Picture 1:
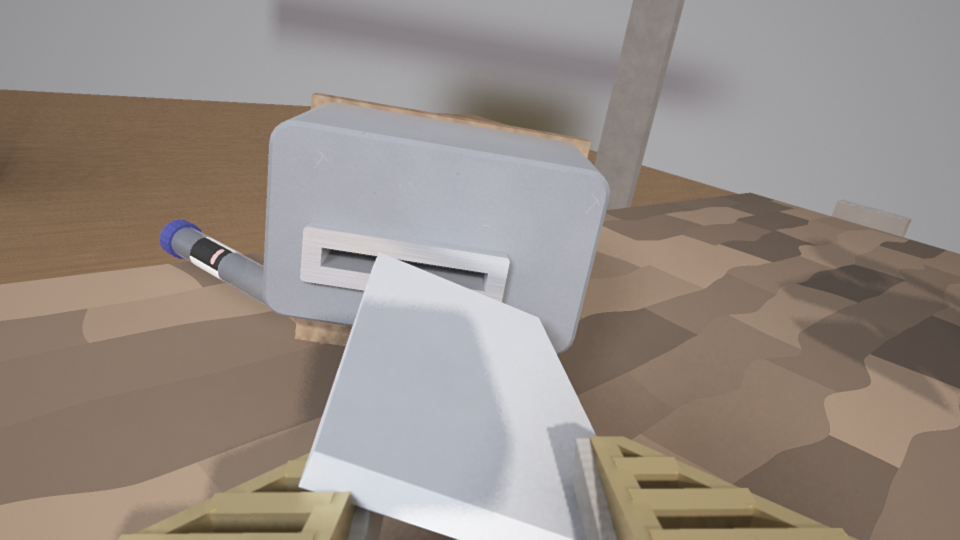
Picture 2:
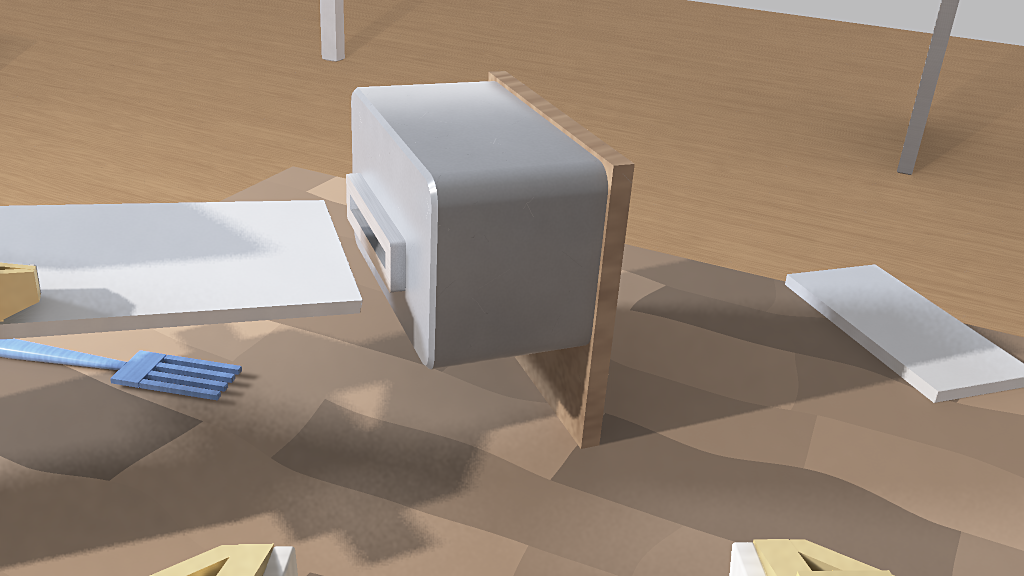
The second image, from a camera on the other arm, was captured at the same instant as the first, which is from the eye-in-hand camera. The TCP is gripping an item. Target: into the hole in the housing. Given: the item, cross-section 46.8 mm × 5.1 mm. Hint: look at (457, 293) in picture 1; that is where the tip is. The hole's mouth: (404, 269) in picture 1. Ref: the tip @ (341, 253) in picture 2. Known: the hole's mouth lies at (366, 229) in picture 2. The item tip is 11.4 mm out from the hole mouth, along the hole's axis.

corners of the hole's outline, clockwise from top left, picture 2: (349, 193), (385, 252), (385, 269), (350, 209)
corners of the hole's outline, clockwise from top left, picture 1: (321, 247), (488, 273), (484, 291), (320, 266)
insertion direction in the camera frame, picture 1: [0.00, -0.36, 0.93]
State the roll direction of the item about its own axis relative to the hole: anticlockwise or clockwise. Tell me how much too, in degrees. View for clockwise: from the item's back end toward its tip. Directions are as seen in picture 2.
15 degrees clockwise
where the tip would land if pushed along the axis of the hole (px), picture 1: (458, 278)
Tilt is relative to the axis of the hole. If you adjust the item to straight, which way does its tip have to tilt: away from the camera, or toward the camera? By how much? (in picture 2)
Toward the camera, 5 degrees
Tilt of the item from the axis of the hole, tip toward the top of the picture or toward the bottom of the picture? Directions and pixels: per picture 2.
down
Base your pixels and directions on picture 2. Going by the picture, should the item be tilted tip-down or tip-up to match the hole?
tip-up
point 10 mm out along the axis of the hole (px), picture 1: (400, 282)
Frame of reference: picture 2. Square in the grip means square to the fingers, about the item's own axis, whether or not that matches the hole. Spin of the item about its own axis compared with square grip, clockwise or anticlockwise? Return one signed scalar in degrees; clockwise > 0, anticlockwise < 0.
25
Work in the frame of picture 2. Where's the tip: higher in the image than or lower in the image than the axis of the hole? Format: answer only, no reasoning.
lower
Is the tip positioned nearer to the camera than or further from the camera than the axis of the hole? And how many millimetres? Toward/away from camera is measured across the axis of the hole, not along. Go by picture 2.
14 mm nearer
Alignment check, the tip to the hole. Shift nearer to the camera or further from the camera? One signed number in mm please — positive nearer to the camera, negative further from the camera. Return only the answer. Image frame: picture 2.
-14
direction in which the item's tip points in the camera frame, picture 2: [0.90, -0.06, 0.44]
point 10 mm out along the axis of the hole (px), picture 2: (335, 232)
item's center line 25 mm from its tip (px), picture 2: (256, 257)
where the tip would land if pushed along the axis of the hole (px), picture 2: (378, 249)
